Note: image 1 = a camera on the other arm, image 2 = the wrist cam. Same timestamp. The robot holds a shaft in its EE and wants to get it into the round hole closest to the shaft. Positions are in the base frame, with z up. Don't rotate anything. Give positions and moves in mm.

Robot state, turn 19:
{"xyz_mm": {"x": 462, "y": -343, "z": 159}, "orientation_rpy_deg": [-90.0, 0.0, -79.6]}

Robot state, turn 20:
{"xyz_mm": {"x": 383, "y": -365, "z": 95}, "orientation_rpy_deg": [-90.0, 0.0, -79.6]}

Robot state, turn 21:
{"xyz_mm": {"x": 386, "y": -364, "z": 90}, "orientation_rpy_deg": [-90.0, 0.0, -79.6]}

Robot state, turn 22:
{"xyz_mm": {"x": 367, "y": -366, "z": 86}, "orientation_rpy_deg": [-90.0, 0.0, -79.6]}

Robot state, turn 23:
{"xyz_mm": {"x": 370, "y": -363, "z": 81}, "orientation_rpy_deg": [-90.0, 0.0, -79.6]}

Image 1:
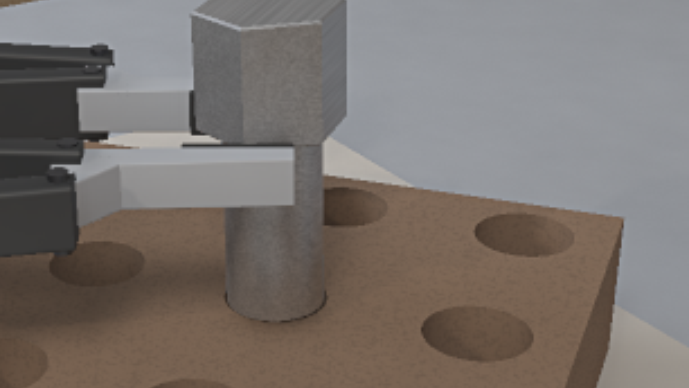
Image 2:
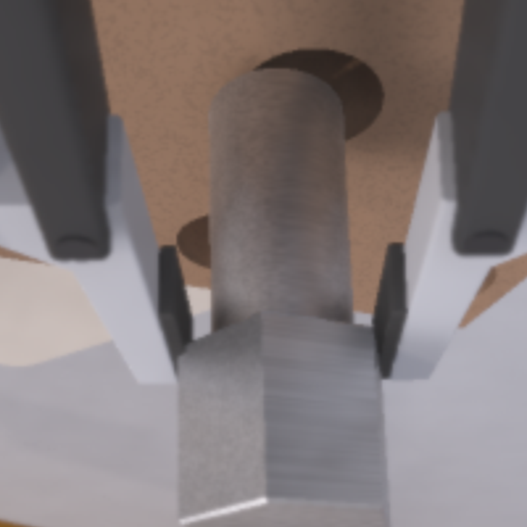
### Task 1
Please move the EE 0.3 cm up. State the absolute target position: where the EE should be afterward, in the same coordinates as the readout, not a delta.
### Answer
{"x": 370, "y": -363, "z": 84}
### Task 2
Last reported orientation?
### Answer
[-90.0, 0.0, -79.6]
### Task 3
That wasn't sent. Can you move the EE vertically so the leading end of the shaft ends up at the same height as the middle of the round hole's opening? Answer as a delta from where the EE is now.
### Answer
{"x": 0, "y": 0, "z": -3}
